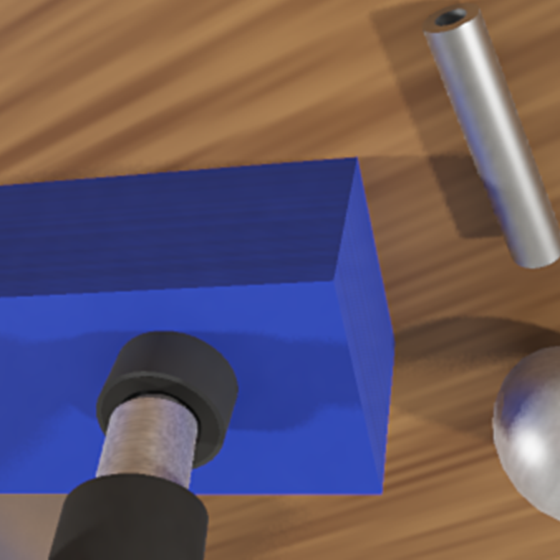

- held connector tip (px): (156, 413)
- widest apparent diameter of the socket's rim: 87 px
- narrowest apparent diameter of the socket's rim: 60 px
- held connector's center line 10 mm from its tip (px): (142, 484)
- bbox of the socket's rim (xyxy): [118, 389, 201, 454]
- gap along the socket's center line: 0.9 mm
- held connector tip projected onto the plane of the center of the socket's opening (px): (158, 407)

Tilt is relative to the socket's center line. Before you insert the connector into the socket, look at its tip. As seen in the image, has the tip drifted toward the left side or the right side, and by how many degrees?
The left side, 10 degrees

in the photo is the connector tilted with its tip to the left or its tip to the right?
left

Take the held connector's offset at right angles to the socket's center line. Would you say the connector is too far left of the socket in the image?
Yes

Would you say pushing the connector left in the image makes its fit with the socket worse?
Yes

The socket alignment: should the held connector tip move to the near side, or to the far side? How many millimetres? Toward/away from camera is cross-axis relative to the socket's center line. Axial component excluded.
2.8 mm to the far side

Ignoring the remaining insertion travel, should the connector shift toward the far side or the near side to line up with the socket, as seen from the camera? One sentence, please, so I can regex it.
It should shift toward the far side.

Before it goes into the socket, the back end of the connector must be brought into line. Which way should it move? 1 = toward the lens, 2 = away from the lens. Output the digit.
1

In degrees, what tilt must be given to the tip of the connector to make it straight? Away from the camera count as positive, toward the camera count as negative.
+4°
